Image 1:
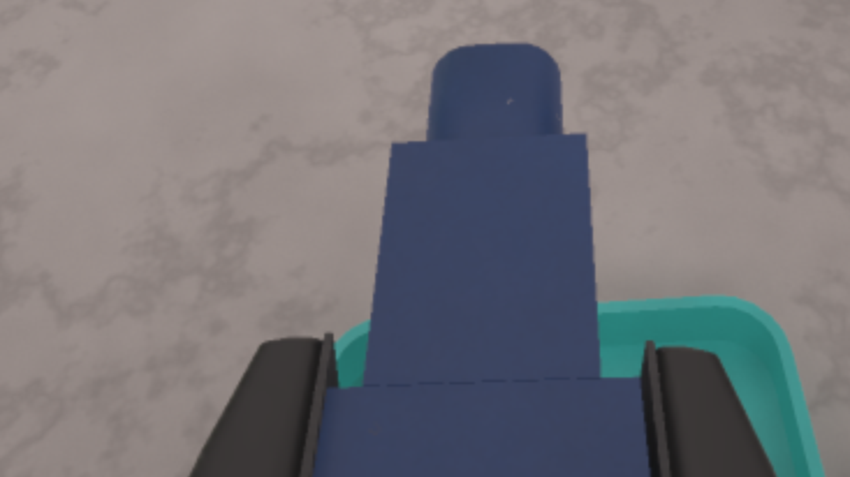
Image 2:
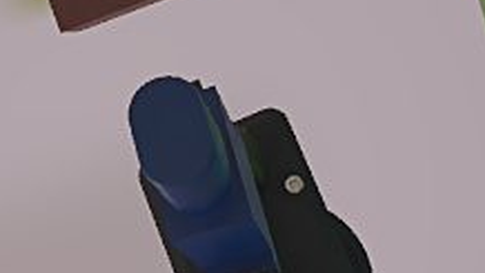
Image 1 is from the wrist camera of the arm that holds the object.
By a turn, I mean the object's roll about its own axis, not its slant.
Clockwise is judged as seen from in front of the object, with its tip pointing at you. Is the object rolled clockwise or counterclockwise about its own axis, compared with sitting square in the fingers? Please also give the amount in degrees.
6 degrees clockwise

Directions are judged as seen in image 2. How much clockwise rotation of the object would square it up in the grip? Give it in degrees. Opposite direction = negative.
-6

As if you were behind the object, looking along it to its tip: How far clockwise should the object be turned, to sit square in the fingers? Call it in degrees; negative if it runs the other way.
6
